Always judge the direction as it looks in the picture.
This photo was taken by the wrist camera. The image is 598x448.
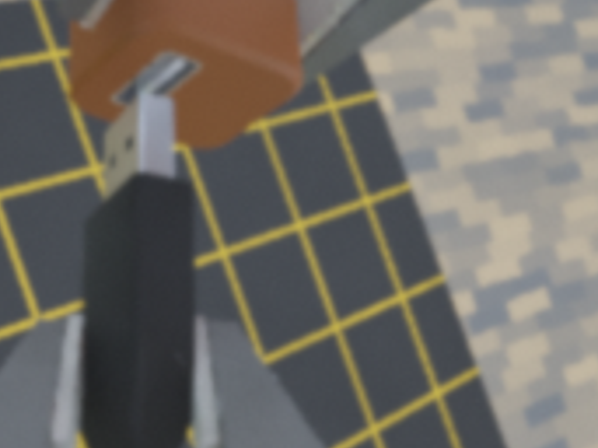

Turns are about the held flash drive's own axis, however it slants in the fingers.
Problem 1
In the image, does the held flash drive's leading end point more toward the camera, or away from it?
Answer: away

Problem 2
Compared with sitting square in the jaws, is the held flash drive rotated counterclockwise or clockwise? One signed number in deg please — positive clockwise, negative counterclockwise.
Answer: +24

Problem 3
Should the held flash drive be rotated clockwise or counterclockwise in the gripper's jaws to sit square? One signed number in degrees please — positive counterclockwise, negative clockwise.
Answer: +24
